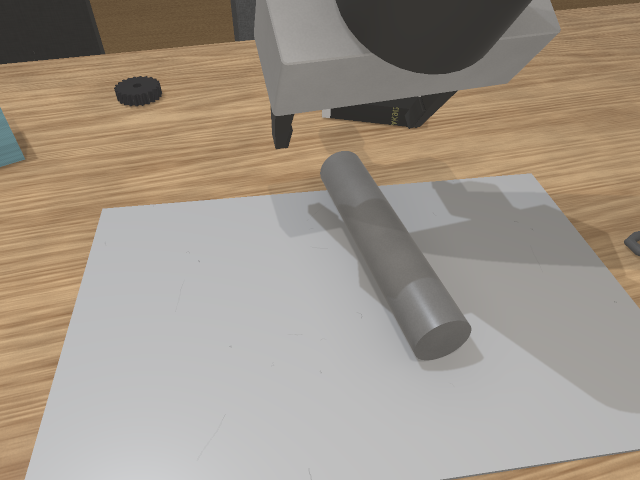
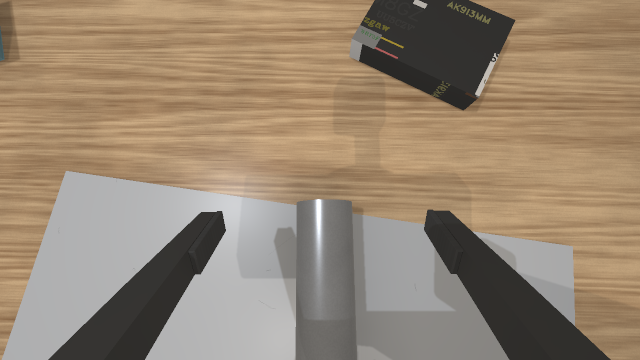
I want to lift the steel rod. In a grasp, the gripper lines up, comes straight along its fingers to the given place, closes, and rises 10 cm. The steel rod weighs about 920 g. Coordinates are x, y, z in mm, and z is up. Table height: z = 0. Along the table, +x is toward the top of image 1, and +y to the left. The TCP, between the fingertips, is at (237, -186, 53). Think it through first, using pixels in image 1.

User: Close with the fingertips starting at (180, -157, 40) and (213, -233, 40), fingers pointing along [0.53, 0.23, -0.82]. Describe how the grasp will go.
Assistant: Open fingertips: (302, 200) and (423, 169)
Their height above the table: 40 mm
Way in: clear.
Between the pads: nothing. They close 8 mm short of it.
Answer: The fingers miss it, and close on air.
